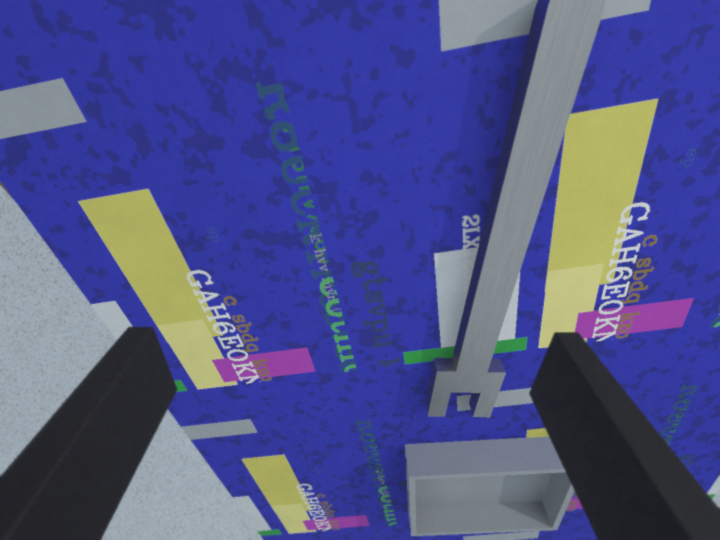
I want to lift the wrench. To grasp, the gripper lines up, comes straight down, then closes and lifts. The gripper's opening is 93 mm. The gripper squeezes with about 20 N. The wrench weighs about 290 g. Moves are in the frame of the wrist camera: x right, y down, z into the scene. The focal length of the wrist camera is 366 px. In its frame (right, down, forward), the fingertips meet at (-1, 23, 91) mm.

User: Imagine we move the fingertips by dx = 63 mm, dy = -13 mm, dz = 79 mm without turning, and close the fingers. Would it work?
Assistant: Yes.
